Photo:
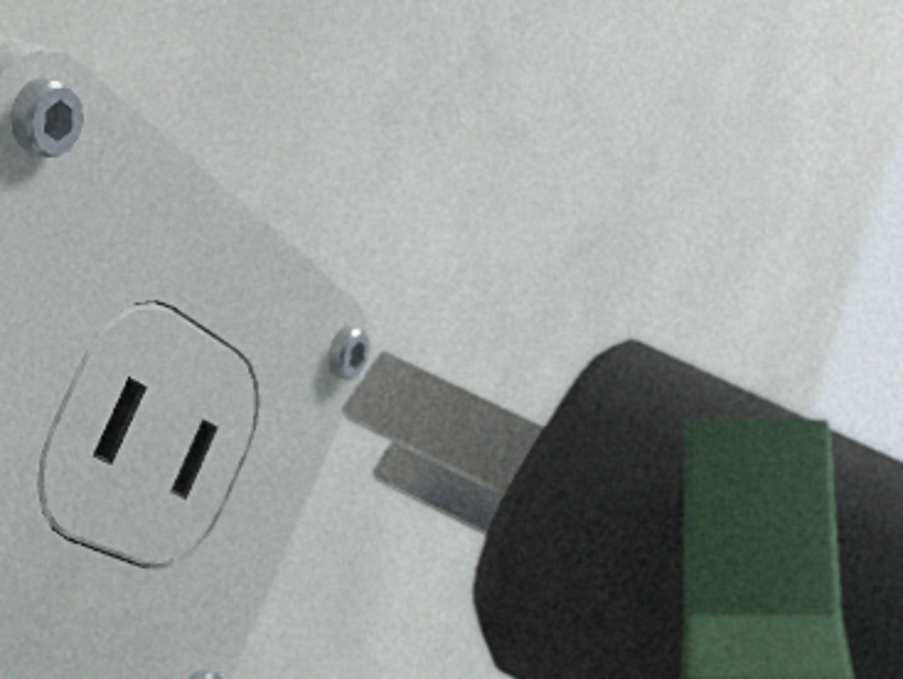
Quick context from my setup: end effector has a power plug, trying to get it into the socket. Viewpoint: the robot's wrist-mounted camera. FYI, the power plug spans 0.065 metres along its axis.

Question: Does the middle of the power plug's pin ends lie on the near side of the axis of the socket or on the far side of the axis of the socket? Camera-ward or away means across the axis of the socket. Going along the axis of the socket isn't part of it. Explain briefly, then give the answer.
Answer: Tip at (375, 416), socket at (158, 441)
Gap along the axis ≈ 24.3 mm
Pushed straight in, it lands at (147, 341)
Its miss has a component of 45.4 px to the near side
Scale that way ≈ 6.85 px/mm
Offset = 45.4 / 6.85 = 6.6 mm
Answer: Near side

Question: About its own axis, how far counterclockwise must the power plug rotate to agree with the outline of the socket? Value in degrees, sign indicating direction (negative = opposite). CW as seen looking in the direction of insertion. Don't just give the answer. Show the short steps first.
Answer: Across its tip, its midline runs from (355, 446) to (394, 387)
Matched to the socket, that would run from (357, 448) to (392, 384)
So it's rolled about 13° clockwise
Answer: 13

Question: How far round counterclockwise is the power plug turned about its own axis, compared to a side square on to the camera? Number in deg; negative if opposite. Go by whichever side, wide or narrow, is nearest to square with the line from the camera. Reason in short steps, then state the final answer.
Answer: Across its tip, its midline runs from (355, 446) to (394, 387)
Square to the camera, that would run from (358, 449) to (391, 383)
So it's rolled about 18° clockwise
Answer: -18

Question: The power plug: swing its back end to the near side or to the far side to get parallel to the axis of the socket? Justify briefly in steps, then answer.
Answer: If it were straight, the power plug would be seen about 61° from end-on
It's seen about 68° from end-on
Its back end leans 68 - 61 = 7° to the far side, so its tip points to the near side
Answer: Near side

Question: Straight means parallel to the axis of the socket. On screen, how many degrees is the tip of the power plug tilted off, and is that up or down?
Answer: 7°, up

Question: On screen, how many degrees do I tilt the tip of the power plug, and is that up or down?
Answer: 7°, down
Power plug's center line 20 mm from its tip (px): (580, 516)
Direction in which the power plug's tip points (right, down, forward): [-0.89, -0.42, 0.18]
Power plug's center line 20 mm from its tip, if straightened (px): (583, 484)
